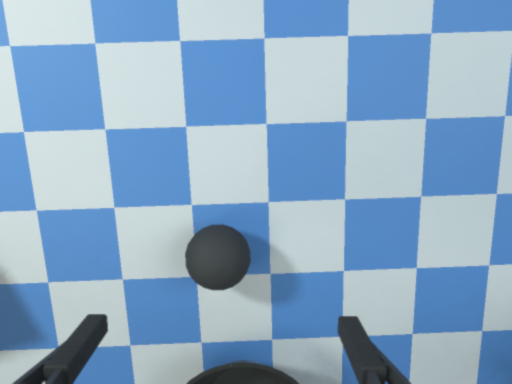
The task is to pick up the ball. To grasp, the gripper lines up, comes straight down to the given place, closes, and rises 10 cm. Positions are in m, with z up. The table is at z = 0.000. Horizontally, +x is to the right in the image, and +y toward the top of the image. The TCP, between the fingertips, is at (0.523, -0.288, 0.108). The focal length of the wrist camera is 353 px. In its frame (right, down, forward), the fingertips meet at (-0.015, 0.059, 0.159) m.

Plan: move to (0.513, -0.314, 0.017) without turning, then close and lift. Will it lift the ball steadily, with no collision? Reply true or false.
false

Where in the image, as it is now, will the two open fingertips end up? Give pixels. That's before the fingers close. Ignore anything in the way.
(147, 283) and (290, 284)

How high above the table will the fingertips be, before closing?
0.017 m

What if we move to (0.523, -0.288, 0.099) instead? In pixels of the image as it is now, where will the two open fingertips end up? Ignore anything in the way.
(115, 312) and (332, 313)

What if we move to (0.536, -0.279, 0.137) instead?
(113, 342) and (394, 344)

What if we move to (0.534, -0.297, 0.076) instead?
(154, 303) and (342, 305)

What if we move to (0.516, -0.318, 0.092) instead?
(113, 358) and (315, 359)

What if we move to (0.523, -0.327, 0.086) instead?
(130, 363) and (323, 364)

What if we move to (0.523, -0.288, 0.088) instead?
(124, 300) and (327, 301)

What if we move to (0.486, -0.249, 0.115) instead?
(3, 245) and (258, 248)

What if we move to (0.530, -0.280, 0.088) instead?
(136, 284) and (342, 286)
